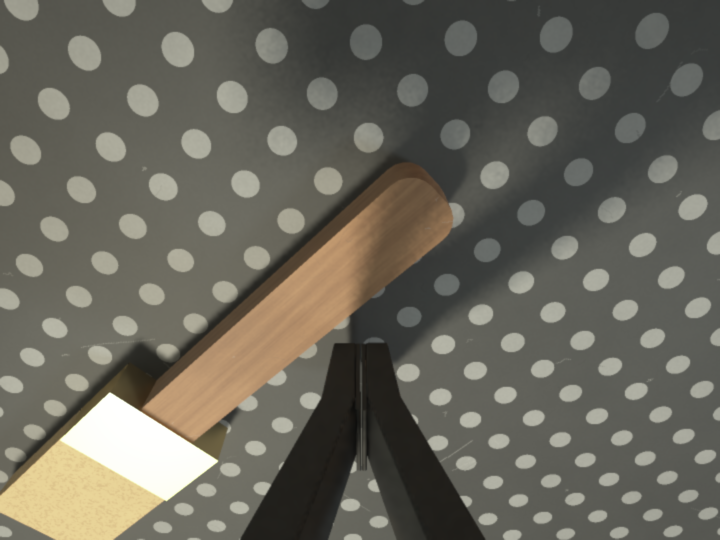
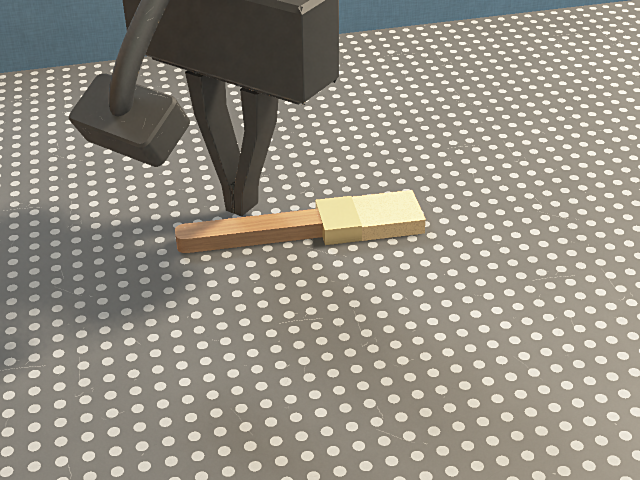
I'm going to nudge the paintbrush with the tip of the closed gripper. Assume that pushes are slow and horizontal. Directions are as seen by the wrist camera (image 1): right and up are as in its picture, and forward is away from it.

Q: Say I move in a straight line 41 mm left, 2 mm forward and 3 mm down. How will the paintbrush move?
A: It slides, and turns counterclockwise by about 15° (seen from above).

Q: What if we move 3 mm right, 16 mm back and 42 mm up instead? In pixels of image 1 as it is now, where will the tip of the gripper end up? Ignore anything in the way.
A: (372, 214)
